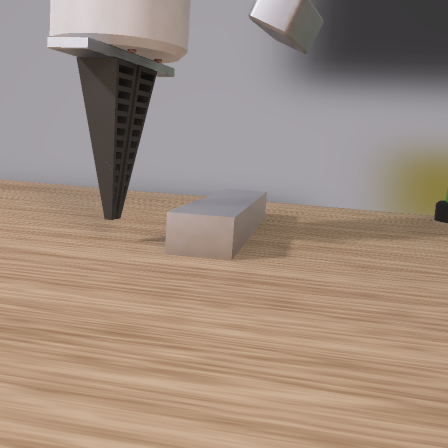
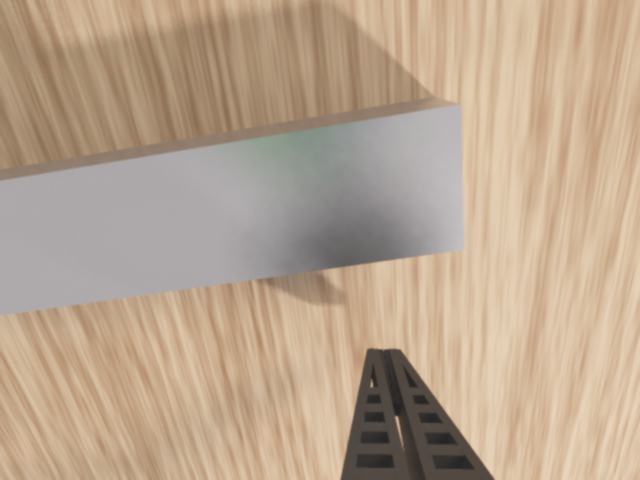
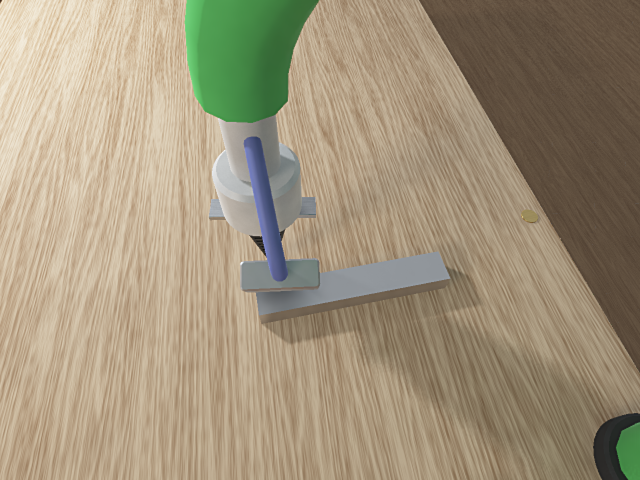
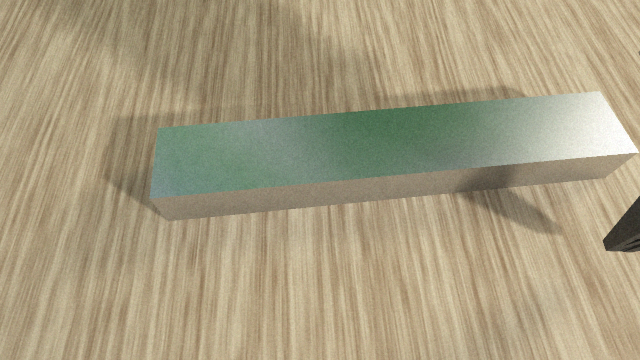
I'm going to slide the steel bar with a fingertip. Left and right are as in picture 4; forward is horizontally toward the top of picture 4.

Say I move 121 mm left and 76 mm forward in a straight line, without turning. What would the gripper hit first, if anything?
The steel bar
